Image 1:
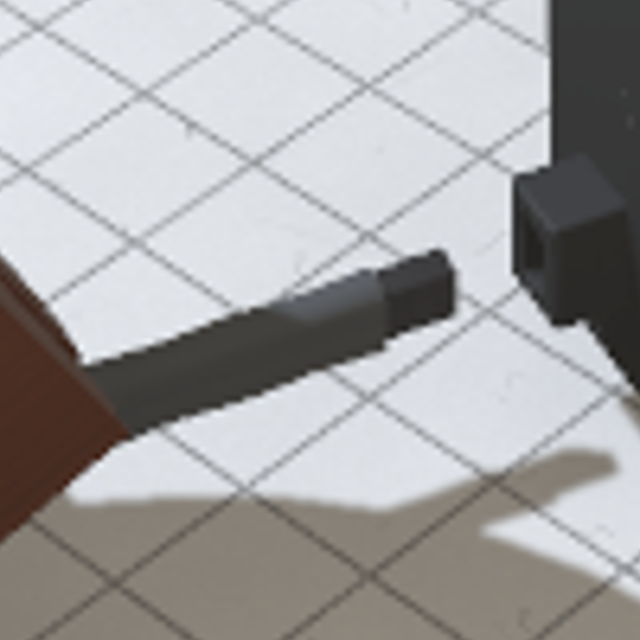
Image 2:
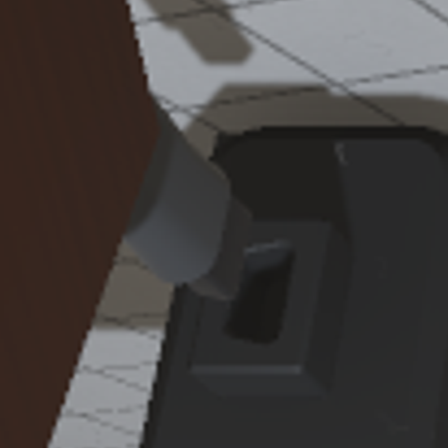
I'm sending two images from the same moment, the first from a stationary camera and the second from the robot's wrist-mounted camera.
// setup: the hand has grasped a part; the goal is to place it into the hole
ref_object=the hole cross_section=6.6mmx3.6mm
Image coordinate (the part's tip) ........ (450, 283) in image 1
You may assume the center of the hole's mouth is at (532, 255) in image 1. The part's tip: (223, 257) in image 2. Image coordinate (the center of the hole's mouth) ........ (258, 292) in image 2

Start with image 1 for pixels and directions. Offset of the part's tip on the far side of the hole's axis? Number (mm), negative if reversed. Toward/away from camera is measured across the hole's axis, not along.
0.0

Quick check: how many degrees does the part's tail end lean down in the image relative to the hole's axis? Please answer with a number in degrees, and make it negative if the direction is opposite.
0.0

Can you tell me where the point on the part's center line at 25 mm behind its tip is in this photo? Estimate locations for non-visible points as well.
(159, 385)

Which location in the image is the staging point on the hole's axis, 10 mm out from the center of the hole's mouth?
(418, 294)

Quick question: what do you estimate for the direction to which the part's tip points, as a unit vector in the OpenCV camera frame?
[0.91, -0.28, 0.31]

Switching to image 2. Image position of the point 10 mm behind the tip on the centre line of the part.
(170, 204)

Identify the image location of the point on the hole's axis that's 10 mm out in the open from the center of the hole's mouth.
(209, 243)

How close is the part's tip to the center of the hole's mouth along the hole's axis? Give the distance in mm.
7.2 mm

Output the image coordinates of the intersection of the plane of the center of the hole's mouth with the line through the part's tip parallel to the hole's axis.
(258, 292)

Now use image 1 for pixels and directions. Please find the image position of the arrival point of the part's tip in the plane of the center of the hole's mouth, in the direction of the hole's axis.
(532, 255)
